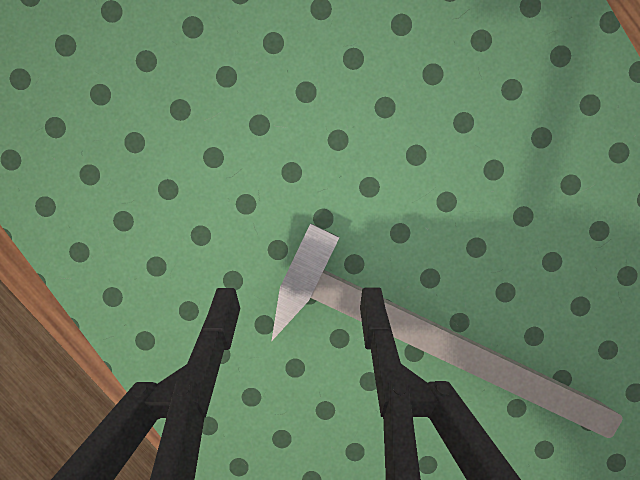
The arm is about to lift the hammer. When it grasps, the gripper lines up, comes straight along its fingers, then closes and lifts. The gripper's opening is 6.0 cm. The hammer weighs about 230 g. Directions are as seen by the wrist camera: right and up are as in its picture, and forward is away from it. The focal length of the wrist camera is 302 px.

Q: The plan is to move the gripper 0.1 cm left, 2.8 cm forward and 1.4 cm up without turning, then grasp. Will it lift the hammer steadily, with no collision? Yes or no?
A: No

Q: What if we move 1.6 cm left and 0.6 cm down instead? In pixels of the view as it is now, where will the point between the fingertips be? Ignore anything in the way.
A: (267, 310)

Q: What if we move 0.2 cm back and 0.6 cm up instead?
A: (299, 287)

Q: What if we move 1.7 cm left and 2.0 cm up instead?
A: (264, 257)

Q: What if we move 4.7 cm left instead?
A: (203, 298)
